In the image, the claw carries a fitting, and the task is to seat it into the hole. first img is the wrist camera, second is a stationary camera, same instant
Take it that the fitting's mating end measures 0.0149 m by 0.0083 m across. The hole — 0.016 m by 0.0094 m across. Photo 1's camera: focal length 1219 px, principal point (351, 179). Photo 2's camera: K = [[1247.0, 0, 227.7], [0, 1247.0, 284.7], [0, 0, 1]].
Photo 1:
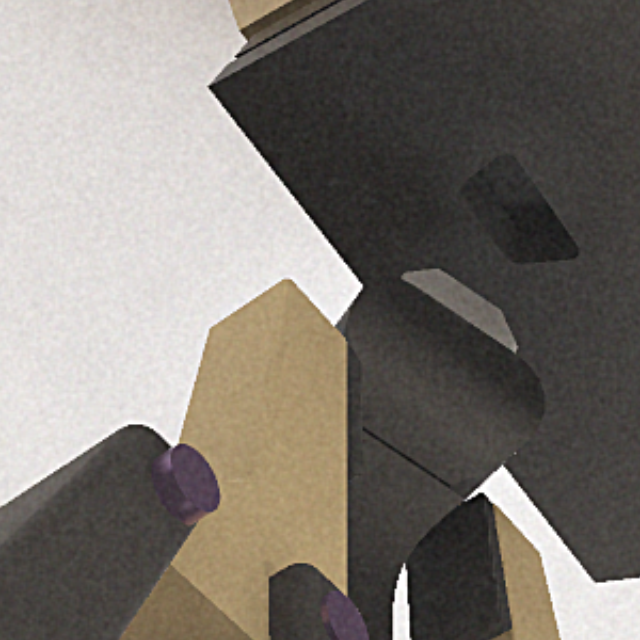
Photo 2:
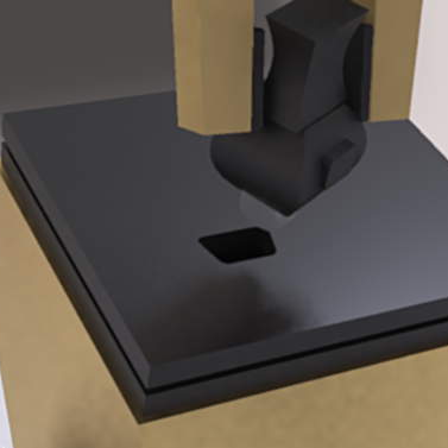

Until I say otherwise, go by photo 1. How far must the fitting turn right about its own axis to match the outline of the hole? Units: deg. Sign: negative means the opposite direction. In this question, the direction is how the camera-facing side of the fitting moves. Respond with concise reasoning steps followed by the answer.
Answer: Across its tip, its midline runs from (426, 279) to (492, 323)
Matched to the hole, that would run from (437, 272) to (480, 330)
So it's rolled about 26° left
Answer: 26
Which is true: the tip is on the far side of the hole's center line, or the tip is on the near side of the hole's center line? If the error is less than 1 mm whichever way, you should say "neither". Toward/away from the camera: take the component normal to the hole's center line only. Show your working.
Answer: Photo 1: tip at (459, 301), hole at (515, 215)
Photo 2: tip at (273, 218), hole at (240, 245)
Let g be the gap along the axis, d the offset away from photo 1's camera, and s the offset to the right in photo 1
s ≈ -1.6 mm
In photo 1 it looks 11.6 mm out along the axis: 0.65 g + 0.76 d + 0.01 s = 11.6
In photo 2 it looks 6.3 mm out along the axis: 0.78 g - 0.2 d + 0.59 s = 6.3
Solving: g = 10.8 mm, d = 6.0 mm
Answer: far side
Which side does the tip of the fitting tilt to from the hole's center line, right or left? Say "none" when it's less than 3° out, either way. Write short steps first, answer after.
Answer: Tip at (459, 301)
30 mm back along its center line: (358, 499)
If it were straight, that would be at (364, 501)
The difference has a component of 5.9 px left
At about 10.44 px/mm, that's 5.9 / 10.44 = 0.6 mm
Its back end leans asin(0.6 / 30) = 1° that way, so its tip points right
Answer: none
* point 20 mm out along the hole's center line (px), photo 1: (463, 328)
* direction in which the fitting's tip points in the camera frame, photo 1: [0.39, -0.56, 0.73]
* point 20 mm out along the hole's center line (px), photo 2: (257, 164)
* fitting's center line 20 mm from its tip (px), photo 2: (291, 133)
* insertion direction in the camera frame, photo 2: [-0.15, 0.75, 0.65]
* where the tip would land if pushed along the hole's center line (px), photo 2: (264, 261)
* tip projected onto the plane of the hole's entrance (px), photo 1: (486, 244)
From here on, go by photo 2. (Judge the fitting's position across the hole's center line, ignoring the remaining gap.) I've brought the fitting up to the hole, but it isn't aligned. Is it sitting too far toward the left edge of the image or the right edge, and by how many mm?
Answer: The right edge, 5.2 mm
